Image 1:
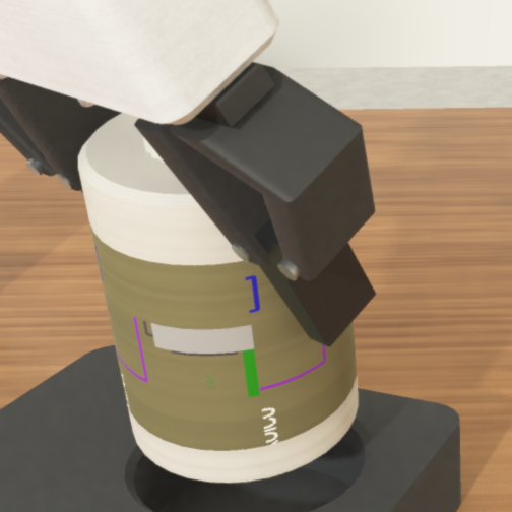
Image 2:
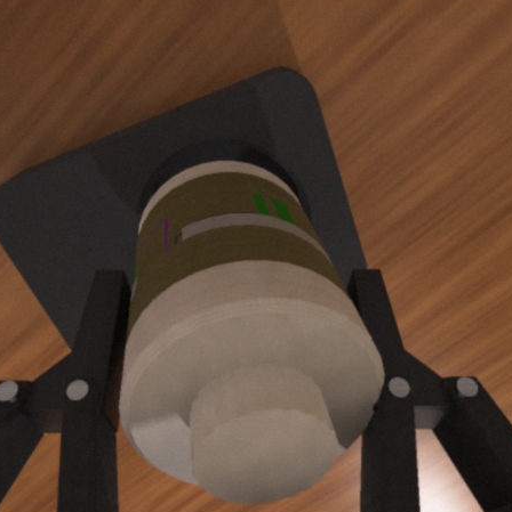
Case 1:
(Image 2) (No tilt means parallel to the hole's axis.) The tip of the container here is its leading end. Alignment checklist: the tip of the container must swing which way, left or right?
right
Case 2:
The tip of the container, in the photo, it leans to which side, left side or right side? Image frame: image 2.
left
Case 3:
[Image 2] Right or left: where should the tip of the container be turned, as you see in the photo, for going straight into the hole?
right
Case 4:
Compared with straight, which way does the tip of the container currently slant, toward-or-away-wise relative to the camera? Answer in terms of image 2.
Toward the camera
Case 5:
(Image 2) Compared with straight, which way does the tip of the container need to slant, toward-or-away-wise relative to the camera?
Away from the camera
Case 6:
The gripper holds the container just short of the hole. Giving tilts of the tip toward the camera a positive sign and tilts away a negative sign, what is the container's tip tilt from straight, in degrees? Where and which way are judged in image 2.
+5.8°
